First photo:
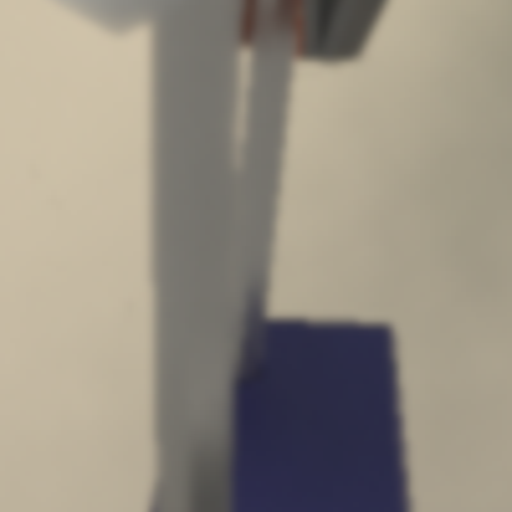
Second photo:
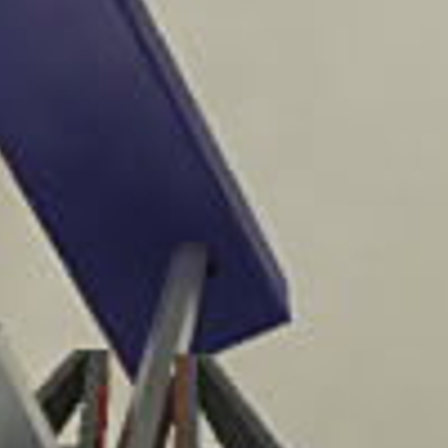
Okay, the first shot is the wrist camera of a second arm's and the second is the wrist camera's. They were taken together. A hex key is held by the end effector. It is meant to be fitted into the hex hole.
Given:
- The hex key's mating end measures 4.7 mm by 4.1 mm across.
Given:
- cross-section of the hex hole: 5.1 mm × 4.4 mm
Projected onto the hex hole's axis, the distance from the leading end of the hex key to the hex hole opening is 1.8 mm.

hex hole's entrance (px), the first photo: [242, 370]
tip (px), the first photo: [241, 369]
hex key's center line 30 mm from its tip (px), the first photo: [267, 107]
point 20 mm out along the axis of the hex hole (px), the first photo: [247, 203]
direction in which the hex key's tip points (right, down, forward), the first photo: [-0.09, 0.83, 0.55]
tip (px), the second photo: [191, 253]
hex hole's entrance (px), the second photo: [200, 266]
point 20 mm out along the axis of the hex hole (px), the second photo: [196, 330]
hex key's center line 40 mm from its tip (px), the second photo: [152, 405]
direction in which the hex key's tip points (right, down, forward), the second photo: [0.15, -0.29, 0.94]
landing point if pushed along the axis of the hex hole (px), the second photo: [192, 248]
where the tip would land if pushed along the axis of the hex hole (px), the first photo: [240, 383]
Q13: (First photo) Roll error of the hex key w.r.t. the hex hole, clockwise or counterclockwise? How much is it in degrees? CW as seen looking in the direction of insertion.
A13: Unclear from this view: somewhere between 35° clockwise and 2° clockwise. A closer look or another angle would help.
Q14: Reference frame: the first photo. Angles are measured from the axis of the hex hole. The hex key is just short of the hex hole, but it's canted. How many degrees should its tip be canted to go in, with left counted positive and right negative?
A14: -4°
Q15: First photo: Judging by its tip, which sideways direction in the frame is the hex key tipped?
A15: Left
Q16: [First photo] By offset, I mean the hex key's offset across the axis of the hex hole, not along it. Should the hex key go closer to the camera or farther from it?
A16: Farther
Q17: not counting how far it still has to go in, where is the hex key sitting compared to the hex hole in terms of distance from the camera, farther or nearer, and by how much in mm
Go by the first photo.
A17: nearer, 2.8 mm
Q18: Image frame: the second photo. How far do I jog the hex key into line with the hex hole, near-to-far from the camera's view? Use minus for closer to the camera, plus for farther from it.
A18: +2.5 mm
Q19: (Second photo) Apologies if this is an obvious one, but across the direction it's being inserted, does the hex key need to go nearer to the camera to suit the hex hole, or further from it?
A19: further
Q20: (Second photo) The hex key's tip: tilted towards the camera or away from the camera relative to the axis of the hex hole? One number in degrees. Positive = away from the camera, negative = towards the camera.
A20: -1
